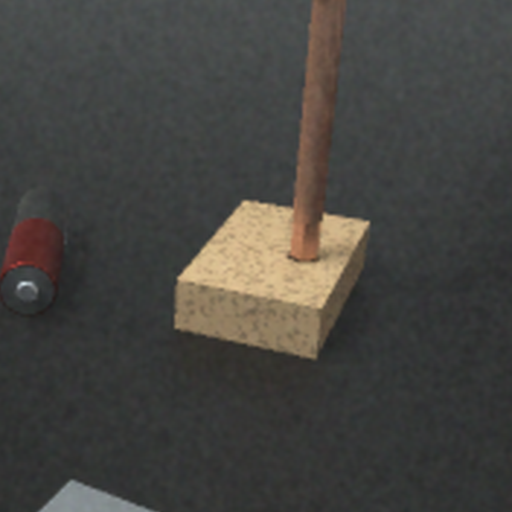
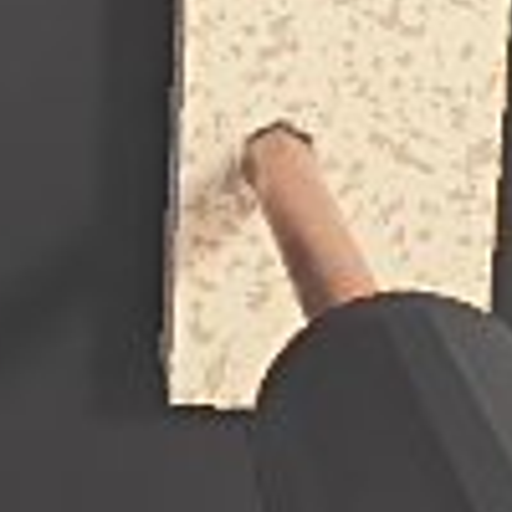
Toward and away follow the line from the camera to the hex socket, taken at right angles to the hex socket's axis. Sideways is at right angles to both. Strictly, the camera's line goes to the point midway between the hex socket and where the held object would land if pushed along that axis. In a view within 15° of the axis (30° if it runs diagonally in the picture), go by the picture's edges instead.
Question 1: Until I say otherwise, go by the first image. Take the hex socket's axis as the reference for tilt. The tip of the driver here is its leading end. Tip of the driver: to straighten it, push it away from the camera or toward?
Toward
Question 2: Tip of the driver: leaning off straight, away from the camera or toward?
Away
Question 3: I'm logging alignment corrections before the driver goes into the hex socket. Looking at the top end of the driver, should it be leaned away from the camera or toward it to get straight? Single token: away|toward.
away
